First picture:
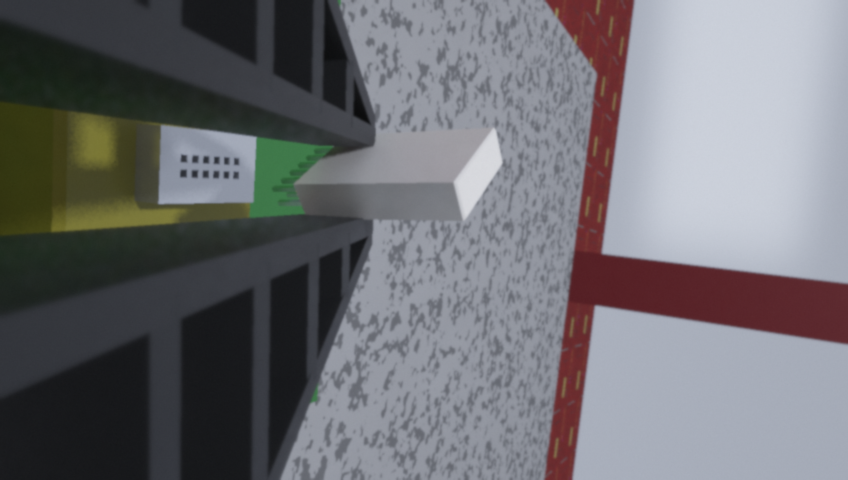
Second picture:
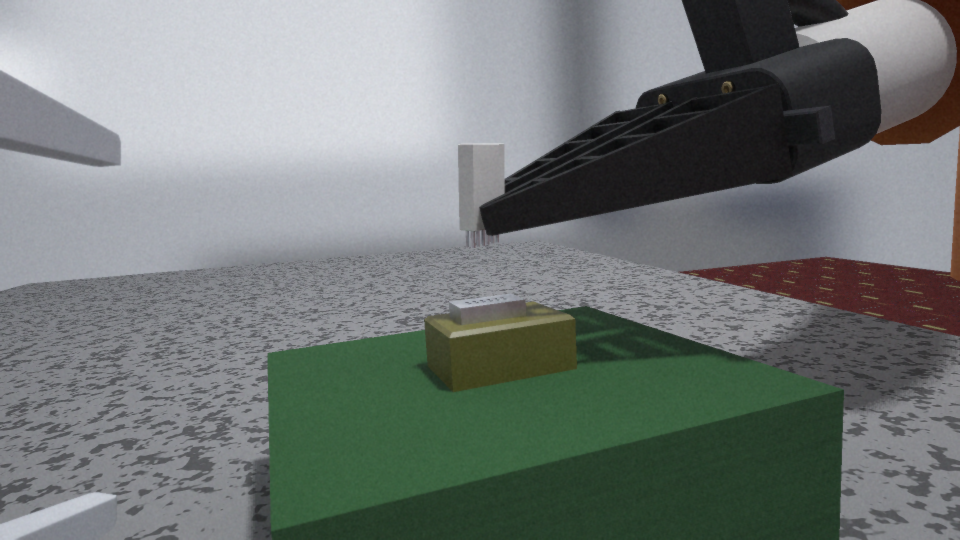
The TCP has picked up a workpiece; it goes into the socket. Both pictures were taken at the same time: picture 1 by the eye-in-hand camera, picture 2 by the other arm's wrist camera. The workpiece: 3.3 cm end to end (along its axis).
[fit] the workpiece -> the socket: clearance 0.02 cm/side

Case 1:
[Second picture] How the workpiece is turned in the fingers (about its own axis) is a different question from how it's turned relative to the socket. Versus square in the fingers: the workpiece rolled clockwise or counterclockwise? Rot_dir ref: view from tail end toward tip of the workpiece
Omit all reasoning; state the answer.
counterclockwise
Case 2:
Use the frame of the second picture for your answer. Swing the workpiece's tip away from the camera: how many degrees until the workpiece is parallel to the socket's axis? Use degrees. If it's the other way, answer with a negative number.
-4
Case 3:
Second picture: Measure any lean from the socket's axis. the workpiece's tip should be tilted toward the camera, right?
yes
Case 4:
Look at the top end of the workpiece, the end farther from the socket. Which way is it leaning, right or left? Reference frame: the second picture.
Right
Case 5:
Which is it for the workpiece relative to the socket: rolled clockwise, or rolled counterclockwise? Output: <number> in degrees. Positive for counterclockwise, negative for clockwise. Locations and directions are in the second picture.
31
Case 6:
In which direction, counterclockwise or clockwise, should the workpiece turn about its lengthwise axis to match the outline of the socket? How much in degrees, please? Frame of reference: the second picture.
clockwise, 31°
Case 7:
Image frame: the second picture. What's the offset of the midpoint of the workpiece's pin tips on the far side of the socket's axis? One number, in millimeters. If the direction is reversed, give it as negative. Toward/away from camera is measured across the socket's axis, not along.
0.1
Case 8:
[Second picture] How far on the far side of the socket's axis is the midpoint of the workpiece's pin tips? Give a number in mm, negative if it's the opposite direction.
0.1
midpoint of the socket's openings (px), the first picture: (211, 167)
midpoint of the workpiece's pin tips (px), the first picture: (298, 175)
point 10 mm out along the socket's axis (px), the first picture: (255, 171)
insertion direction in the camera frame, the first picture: [-0.89, -0.11, 0.44]
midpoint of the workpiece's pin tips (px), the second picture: (482, 244)
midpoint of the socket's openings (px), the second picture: (486, 300)
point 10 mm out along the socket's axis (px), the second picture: (484, 271)
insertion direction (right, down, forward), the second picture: [0.06, 0.99, 0.14]
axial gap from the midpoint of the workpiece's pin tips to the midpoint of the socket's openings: 18.9 mm
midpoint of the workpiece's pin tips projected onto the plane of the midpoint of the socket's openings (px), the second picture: (486, 300)
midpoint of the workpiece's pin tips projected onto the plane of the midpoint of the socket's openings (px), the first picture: (211, 168)
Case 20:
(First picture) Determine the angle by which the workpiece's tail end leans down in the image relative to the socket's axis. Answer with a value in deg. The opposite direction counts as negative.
-5
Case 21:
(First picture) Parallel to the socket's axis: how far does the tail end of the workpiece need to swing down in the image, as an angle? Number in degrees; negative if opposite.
5
